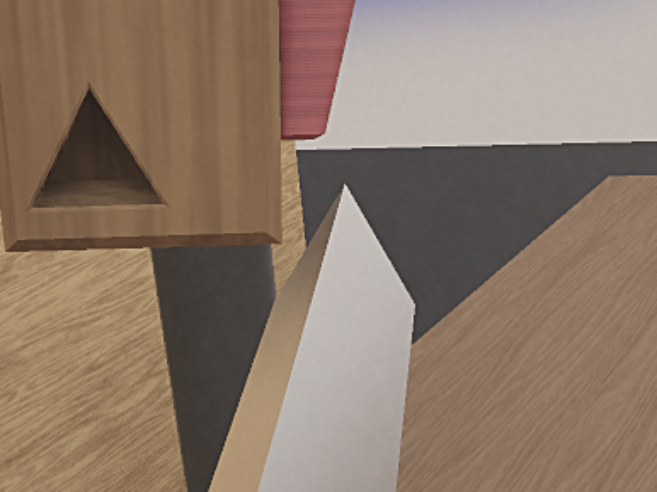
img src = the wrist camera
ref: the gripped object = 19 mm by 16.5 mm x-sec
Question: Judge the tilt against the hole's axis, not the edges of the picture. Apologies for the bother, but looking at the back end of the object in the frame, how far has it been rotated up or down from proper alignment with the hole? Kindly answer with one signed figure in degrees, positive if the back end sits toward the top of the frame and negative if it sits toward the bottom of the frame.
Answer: -5°
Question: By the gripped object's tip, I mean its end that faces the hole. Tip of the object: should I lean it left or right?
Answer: Left.
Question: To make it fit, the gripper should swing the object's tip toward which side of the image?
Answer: Left
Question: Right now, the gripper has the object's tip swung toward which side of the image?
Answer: Right
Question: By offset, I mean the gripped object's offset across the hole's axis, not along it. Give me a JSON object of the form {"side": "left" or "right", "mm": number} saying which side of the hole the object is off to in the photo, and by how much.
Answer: {"side": "right", "mm": 35}
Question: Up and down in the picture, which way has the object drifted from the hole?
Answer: Down
